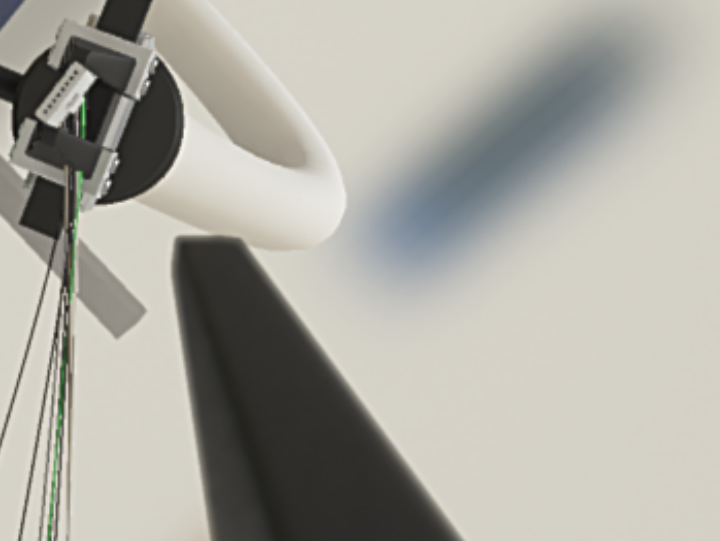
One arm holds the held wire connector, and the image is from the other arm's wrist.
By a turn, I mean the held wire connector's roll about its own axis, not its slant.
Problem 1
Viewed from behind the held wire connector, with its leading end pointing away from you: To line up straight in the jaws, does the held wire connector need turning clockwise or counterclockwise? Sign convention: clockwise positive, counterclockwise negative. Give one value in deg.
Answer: +16.3
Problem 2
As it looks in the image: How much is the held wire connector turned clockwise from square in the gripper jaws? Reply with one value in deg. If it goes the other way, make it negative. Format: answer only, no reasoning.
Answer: +16.3
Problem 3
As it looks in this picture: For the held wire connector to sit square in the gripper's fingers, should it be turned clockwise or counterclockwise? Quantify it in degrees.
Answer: 16.3° counterclockwise
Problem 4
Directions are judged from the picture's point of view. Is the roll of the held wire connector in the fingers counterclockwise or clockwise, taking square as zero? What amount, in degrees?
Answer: 16.3° clockwise
